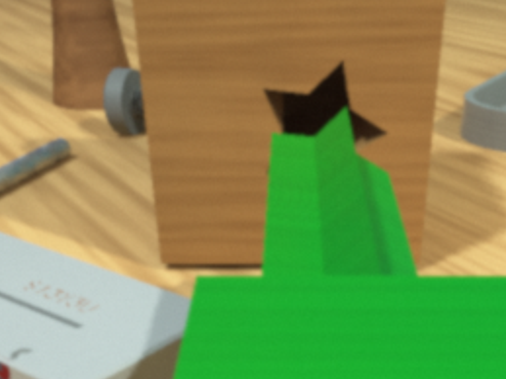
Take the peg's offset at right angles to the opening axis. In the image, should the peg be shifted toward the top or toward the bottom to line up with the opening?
Toward the bottom
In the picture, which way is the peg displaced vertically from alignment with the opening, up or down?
Up
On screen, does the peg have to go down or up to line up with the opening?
Down
